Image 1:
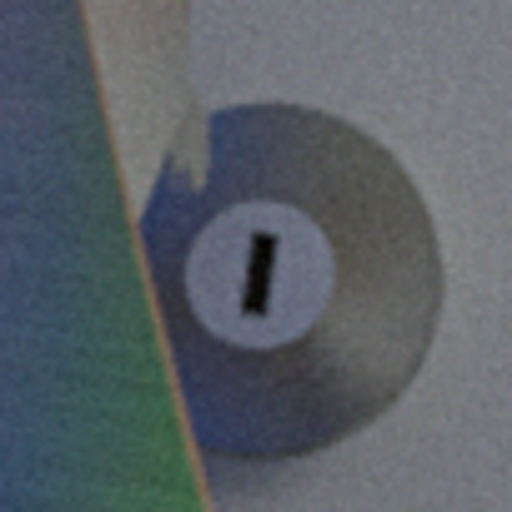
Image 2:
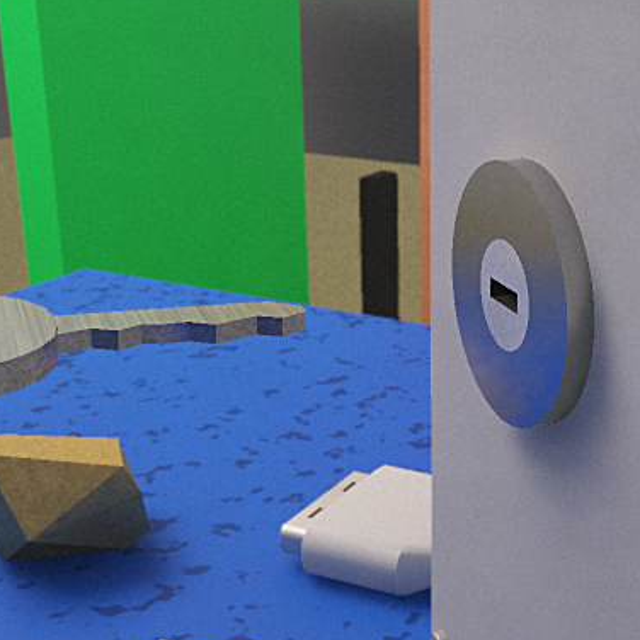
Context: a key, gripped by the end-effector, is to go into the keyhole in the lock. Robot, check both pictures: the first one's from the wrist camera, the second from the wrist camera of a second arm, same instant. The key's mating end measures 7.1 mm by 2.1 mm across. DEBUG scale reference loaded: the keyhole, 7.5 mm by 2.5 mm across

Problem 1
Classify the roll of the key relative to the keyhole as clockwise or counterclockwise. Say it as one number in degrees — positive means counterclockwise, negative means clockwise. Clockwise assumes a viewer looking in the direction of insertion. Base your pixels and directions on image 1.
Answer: 0.3

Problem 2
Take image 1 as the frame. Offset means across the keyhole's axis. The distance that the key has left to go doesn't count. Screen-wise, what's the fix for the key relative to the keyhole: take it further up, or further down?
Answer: Take it further down on the screen.

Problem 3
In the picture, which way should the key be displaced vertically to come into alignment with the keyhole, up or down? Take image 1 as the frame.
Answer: Down
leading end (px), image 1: (194, 167)
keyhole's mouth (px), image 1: (259, 274)
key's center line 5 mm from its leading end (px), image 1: (181, 147)
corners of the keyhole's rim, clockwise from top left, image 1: (252, 230), (279, 233), (267, 317), (239, 314)
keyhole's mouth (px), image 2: (504, 295)
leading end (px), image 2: (303, 317)
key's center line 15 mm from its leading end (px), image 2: (159, 328)
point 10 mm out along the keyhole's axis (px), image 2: (423, 305)
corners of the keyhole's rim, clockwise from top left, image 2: (490, 276), (518, 293), (517, 314), (490, 296)
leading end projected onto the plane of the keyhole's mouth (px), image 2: (495, 294)
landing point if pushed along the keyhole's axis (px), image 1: (257, 246)

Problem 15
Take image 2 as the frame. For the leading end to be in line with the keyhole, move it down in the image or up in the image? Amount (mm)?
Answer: 0.2 mm down

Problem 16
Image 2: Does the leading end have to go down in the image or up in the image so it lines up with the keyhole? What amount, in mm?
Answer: 0.2 mm down
